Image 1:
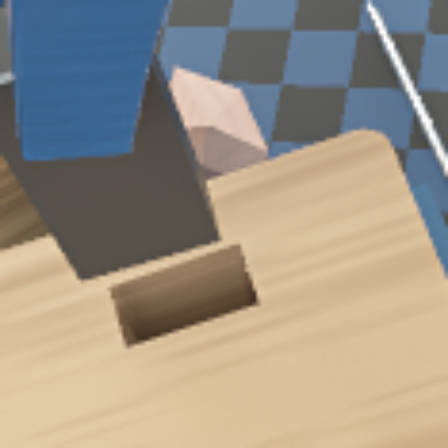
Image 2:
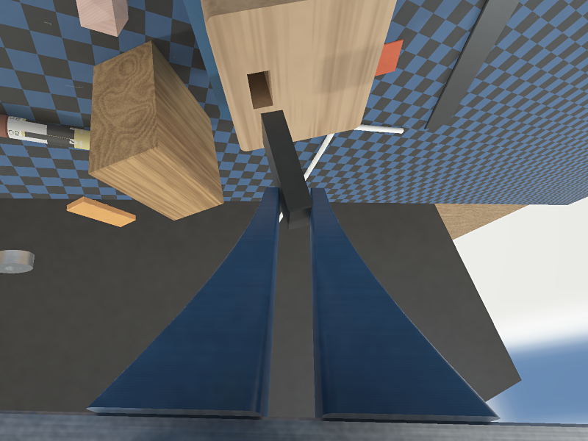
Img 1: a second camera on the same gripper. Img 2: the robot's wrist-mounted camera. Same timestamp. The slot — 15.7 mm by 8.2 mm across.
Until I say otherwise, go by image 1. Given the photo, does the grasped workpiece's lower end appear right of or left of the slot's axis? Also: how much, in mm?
Left, 1.2 mm
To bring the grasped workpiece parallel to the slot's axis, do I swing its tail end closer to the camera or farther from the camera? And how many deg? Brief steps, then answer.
Tip at (144, 232)
10 mm back along its center line: (121, 186)
If it were straight, that would be at (123, 184)
The difference has a component of 1.6 px closer to the camera
At about 8.65 px/mm, that's 1.6 / 8.65 = 0.2 mm
Its tail end leans asin(0.2 / 10) = 1° that way, so its tip points farther from the camera
Final answer: Farther, 1 degree
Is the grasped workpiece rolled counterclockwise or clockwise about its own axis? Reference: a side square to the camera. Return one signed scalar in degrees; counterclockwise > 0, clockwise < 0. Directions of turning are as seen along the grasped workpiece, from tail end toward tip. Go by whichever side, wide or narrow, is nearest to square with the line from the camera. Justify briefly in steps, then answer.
Across its tip, its midline runs from (80, 252) to (209, 213)
Square to the camera, that would run from (83, 263) to (205, 202)
So it's rolled about 12° clockwise
Final answer: -12
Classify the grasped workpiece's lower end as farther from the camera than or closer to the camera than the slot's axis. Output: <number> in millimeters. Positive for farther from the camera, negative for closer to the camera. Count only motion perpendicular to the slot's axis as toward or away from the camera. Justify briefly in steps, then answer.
Image 1: tip at (144, 232), slot at (182, 295)
Image 2: tip at (271, 126), slot at (261, 91)
Let g be the gap along the axis, d the offset away from image 1's camera, and s the offset to the right in image 1
s ≈ -1.2 mm
In image 1 it looks 7.5 mm out along the axis: 0.47 g + 0.88 d + 0.01 s = 7.5
In image 2 it looks 11.8 mm out along the axis: 0.66 g - 0.01 d - 0.75 s = 11.8
Solving: g = 16.5 mm, d = -0.3 mm
Final answer: -0.3
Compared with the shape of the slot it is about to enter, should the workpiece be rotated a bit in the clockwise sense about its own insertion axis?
No
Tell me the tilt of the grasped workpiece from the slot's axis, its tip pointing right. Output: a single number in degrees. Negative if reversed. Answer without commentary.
+1
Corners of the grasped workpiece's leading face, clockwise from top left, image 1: (74, 225), (203, 187), (216, 240), (85, 278)
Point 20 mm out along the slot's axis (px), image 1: (146, 209)
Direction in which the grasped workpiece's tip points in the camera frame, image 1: [0.28, 0.39, 0.87]
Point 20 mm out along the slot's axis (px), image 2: (272, 132)
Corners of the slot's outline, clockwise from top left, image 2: (246, 74), (269, 70), (273, 105), (253, 109)
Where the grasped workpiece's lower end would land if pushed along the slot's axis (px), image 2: (262, 93)
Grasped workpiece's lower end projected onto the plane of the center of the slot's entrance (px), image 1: (174, 301)
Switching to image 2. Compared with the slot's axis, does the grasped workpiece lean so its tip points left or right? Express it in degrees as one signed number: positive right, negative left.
-1
